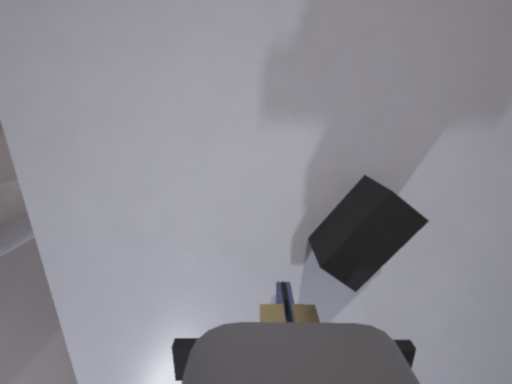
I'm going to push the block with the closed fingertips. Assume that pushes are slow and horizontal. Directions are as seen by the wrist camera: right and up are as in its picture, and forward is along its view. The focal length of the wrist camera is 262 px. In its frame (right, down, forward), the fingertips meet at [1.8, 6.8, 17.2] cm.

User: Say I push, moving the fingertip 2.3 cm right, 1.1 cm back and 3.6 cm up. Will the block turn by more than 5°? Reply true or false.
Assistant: true

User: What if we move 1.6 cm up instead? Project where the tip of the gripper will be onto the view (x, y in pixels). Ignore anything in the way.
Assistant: [282, 270]

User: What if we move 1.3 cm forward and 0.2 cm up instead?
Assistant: [280, 284]

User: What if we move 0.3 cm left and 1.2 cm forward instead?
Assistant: [277, 288]

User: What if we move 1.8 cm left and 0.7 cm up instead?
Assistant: [254, 284]
